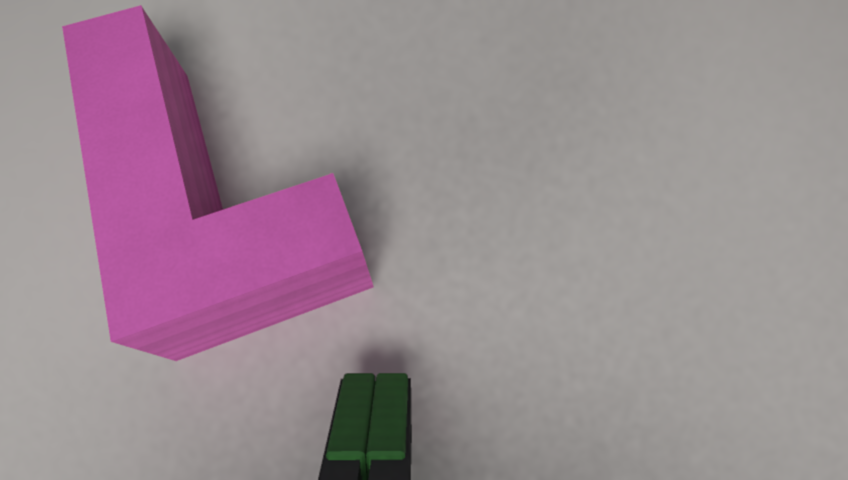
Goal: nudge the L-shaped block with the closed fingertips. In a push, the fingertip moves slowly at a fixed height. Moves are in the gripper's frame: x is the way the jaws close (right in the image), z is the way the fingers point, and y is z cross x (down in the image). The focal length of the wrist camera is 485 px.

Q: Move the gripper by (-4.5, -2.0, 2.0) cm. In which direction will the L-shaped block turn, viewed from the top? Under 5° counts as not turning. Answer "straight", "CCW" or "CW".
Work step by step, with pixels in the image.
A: The push goes from (377, 407) to (198, 285).
In the image, it goes mostly left.
The center of mass is at (192, 198). Projected to the push's height, it's at (203, 209).
The push's line passes below the center of mass.
Pushing left, below the center of mass, turns it clockwise.
Answer: CW
